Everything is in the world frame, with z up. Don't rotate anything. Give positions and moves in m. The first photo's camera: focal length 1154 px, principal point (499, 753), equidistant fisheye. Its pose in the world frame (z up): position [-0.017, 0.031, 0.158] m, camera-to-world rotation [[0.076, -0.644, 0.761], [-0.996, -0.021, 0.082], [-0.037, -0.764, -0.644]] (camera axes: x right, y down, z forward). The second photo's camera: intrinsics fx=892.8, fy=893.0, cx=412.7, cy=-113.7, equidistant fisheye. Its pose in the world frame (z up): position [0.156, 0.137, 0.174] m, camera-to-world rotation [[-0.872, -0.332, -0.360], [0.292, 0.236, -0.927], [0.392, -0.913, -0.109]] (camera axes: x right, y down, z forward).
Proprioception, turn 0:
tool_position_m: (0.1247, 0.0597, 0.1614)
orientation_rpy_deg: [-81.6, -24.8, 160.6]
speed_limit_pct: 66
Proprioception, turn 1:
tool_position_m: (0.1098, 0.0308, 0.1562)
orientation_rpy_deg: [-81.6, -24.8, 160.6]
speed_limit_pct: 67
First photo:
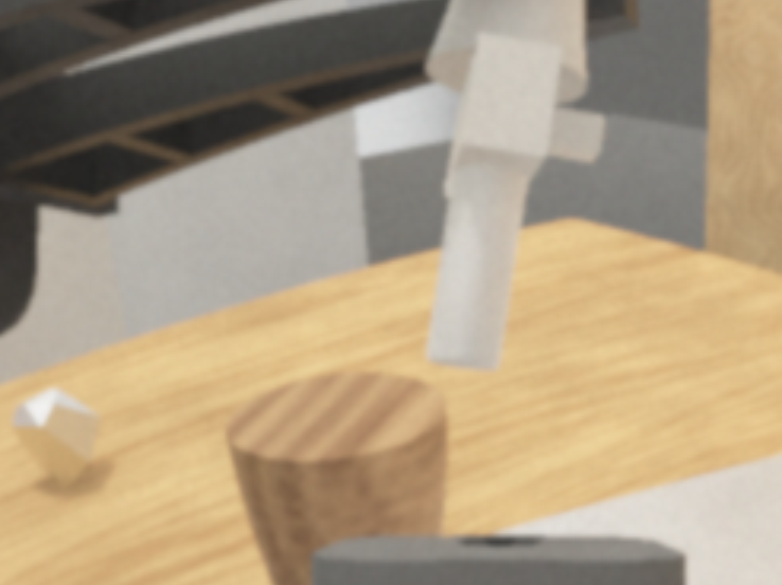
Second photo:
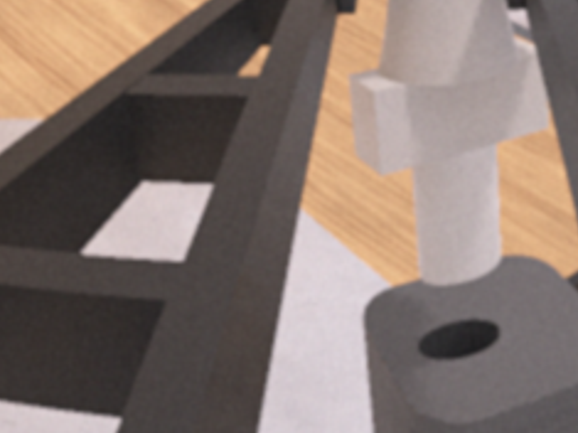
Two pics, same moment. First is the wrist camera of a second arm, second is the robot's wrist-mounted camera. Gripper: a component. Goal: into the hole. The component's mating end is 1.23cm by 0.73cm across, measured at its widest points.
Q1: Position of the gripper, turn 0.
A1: (0.1247, 0.0597, 0.1614)

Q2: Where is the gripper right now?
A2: (0.1098, 0.0308, 0.1562)
